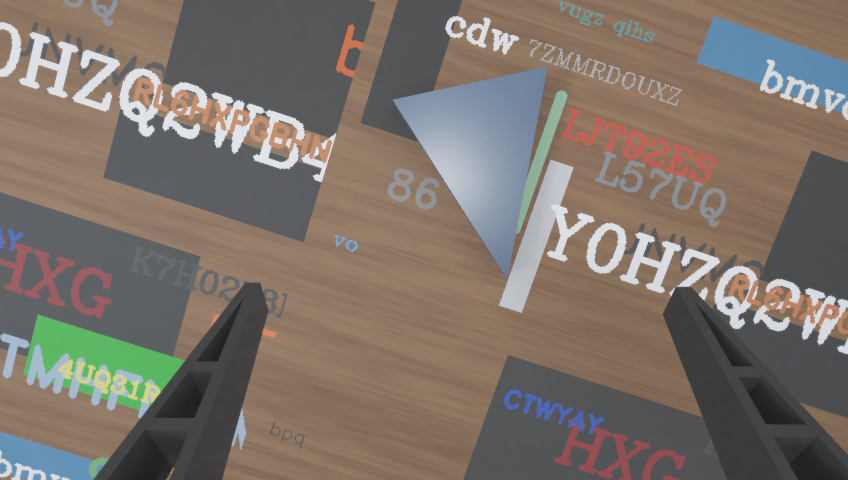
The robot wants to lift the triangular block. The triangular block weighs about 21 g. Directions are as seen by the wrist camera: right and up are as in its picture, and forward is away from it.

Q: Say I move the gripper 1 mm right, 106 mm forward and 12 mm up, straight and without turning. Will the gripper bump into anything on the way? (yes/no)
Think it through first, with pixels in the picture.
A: Path of the gripper's tip: (466, 298) to (448, 245)
Height above the table: 67 mm to -39 mm
After 64 mm, a finger hits the table at (592, 270).
Answer: yes
